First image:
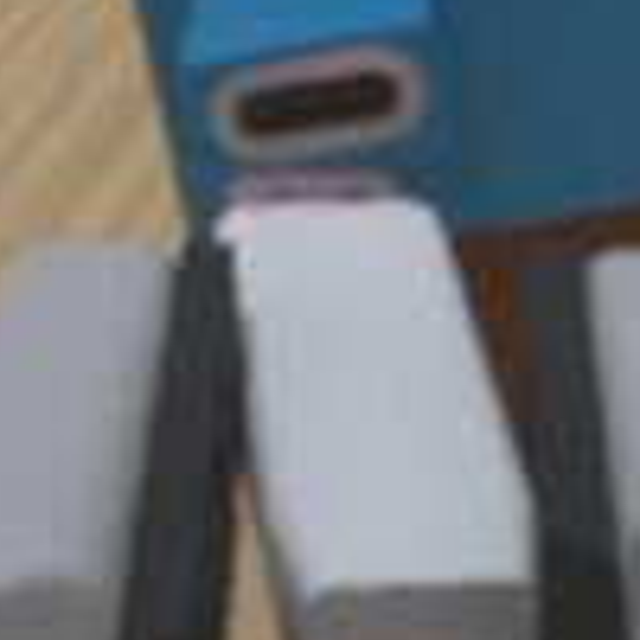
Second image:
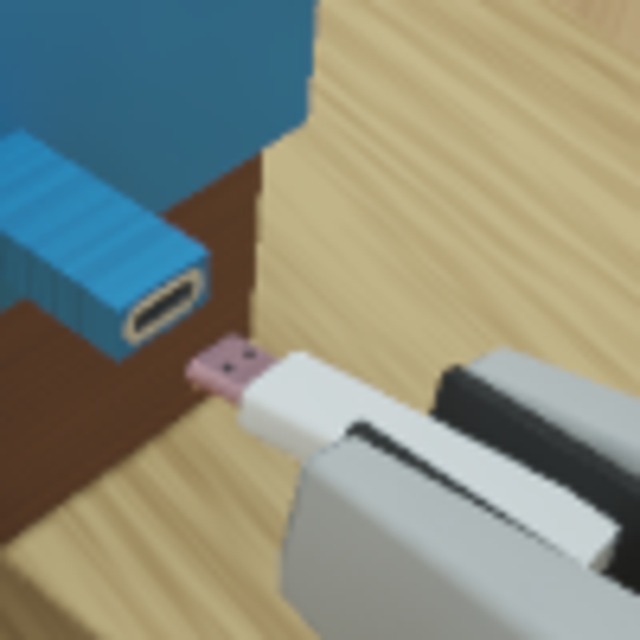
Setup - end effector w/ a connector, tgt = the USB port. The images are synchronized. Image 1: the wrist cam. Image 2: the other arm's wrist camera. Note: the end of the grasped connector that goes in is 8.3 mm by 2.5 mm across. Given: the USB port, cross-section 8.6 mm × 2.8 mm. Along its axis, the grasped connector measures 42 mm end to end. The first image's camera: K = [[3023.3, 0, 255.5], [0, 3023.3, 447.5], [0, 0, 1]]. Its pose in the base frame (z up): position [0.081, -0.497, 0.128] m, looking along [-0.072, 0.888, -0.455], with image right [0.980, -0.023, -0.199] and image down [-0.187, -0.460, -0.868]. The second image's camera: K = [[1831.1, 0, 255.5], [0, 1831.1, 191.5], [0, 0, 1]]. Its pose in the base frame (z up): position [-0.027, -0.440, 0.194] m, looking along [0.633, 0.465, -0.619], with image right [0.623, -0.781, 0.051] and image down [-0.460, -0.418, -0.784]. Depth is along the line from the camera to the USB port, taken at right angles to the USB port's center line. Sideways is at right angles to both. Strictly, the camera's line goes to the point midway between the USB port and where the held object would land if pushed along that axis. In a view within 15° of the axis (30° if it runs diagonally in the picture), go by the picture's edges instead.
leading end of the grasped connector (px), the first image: (311, 194)
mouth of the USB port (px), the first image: (316, 105)
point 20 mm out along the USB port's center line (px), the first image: (304, 271)
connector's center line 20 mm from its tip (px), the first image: (355, 370)
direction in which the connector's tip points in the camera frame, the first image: [-0.08, -0.45, 0.89]
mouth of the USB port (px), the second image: (163, 305)
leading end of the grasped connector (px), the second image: (209, 356)
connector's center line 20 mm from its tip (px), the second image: (383, 449)
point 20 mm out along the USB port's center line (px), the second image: (316, 409)
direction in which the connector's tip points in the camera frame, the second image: [-0.81, -0.39, 0.43]
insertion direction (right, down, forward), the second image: [-0.74, -0.45, 0.51]
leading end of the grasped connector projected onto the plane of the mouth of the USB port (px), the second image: (160, 322)
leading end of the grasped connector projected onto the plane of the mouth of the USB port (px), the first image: (315, 142)

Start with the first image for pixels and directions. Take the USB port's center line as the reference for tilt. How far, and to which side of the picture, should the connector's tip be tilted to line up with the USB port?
7° to the right

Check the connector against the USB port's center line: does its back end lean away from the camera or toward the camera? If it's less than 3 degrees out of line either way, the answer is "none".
none

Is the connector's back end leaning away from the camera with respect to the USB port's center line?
no

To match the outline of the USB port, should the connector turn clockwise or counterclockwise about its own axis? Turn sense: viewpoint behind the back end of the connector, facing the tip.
counterclockwise

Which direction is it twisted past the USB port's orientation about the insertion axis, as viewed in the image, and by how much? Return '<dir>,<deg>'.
clockwise,11

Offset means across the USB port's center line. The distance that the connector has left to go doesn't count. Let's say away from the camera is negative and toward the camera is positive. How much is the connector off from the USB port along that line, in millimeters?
-2 mm

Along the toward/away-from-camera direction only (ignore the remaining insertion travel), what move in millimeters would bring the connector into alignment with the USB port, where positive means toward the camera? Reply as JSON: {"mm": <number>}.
{"mm": 2}

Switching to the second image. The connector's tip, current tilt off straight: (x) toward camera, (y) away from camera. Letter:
x

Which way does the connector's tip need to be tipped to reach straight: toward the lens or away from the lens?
Away from the lens, by 5°.

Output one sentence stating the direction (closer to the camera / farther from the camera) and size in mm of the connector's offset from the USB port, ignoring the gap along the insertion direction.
The connector is 1 mm farther from the camera.
